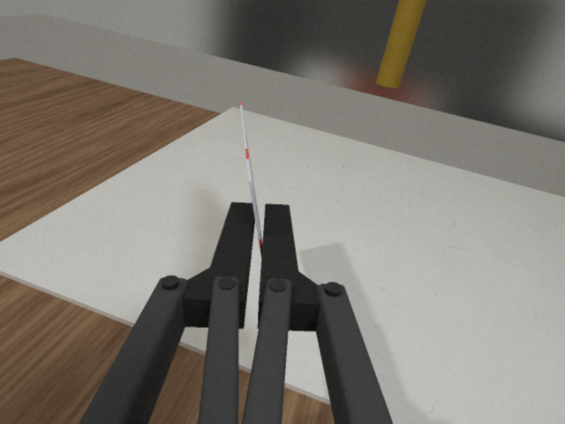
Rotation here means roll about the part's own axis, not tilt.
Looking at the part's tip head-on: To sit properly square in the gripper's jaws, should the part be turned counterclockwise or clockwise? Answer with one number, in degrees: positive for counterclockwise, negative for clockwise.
+9
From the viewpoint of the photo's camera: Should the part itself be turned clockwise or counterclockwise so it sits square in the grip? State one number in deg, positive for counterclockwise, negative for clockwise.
-9
